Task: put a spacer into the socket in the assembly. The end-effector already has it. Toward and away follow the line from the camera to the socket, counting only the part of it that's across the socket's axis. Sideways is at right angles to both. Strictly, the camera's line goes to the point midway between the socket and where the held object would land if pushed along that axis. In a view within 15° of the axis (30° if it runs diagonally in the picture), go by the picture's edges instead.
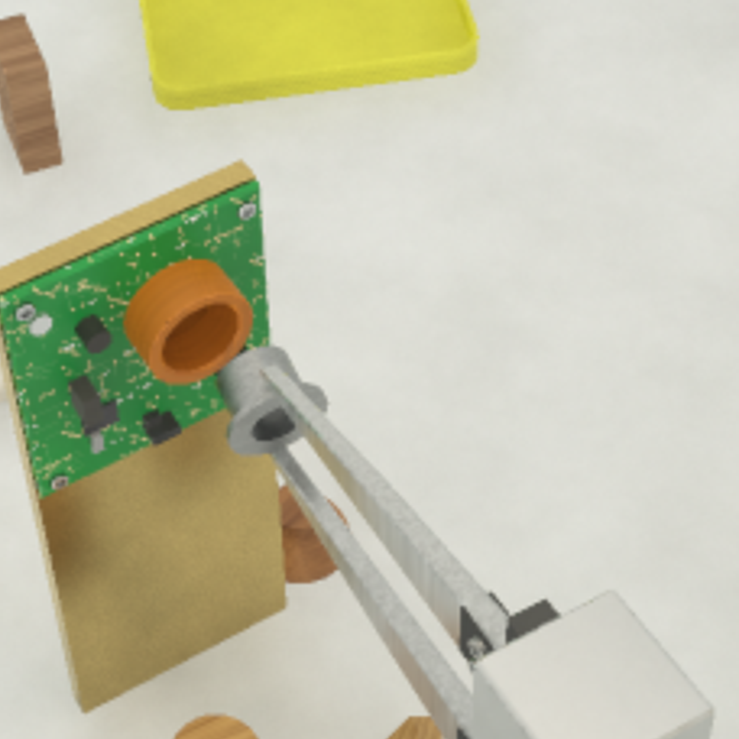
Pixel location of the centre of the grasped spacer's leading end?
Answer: [252, 370]
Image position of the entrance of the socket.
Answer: [202, 340]
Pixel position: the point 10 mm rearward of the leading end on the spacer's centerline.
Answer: [267, 401]
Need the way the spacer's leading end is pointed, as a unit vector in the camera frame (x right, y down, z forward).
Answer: [-0.35, -0.71, 0.61]
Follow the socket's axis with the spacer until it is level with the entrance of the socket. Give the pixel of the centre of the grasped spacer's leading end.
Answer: [223, 335]
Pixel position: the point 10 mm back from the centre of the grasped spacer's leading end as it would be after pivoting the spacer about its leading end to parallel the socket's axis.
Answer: [271, 396]
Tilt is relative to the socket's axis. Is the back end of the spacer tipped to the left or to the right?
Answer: left
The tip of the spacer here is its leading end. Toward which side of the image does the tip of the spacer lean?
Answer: Right
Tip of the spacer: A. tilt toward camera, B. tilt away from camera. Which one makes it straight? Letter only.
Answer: B
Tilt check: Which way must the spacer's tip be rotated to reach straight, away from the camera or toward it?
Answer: The tip must be rotated 5.2° away from the camera.
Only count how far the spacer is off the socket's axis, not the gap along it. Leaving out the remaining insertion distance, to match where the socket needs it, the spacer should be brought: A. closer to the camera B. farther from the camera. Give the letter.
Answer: A
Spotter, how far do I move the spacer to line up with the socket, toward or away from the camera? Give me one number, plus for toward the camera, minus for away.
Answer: +4.1 mm
